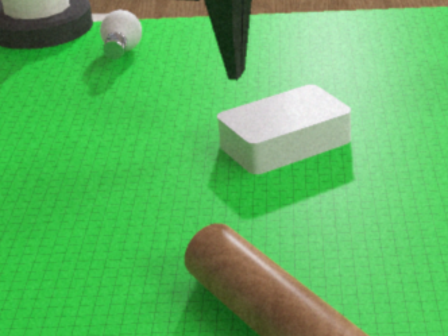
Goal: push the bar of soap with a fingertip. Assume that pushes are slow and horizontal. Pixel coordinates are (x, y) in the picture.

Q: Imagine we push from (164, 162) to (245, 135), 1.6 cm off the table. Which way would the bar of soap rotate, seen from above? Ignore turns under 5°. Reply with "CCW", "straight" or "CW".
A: straight
